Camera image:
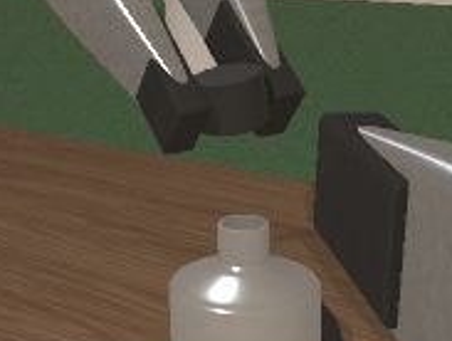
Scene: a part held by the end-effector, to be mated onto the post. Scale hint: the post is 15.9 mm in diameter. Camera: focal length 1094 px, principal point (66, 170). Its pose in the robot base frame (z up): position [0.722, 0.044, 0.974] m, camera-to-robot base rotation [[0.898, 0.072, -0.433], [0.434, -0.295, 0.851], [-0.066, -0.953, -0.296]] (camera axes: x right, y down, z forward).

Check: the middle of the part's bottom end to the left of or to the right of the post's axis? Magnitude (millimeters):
2 mm left
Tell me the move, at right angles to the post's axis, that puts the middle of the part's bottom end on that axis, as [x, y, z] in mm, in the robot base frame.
[0.5, 5.2, 0.0]
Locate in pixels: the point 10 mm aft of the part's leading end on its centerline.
(229, 92)
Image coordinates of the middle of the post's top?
(242, 222)
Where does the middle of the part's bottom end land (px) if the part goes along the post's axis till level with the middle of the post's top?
(236, 228)
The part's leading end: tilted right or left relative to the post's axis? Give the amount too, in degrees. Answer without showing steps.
6.9 deg right
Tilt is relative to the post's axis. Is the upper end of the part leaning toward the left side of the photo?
Yes
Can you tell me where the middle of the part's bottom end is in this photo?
(233, 124)
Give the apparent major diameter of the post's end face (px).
51
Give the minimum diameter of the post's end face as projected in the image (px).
18
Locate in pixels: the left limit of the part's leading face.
(198, 129)
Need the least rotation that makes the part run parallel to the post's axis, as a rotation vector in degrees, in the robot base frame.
[-6, 5, 0]
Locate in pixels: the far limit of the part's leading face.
(233, 113)
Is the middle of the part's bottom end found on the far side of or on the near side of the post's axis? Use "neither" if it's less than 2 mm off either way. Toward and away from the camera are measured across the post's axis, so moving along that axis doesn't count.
Near side
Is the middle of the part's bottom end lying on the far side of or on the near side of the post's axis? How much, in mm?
5 mm to the near side
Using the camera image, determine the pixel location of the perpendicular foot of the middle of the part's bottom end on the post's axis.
(240, 119)
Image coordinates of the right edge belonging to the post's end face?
(268, 222)
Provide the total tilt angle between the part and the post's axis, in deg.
7.8
